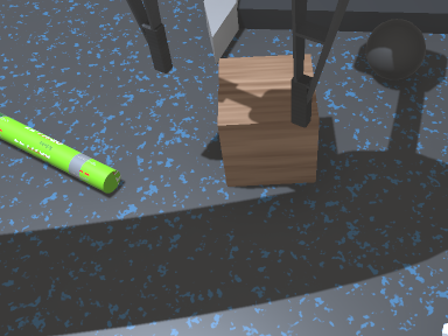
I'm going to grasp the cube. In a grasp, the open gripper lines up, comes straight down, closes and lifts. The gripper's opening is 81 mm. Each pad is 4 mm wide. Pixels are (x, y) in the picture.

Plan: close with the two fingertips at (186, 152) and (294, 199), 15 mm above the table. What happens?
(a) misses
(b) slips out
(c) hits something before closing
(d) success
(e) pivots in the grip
b
